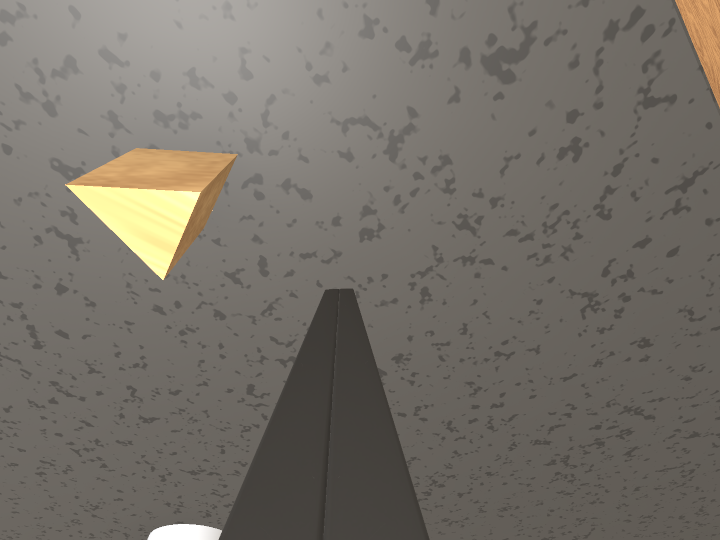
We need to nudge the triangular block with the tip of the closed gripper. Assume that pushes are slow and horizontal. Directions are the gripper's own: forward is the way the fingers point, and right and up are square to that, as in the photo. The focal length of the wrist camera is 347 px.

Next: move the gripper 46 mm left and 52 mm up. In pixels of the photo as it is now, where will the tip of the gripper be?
[188, 180]

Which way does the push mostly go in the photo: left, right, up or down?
left

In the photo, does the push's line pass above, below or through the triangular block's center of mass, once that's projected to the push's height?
Above it

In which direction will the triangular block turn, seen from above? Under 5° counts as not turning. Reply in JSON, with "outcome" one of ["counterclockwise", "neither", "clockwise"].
{"outcome": "counterclockwise"}

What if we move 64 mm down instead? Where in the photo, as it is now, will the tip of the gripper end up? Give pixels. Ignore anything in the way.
[348, 395]
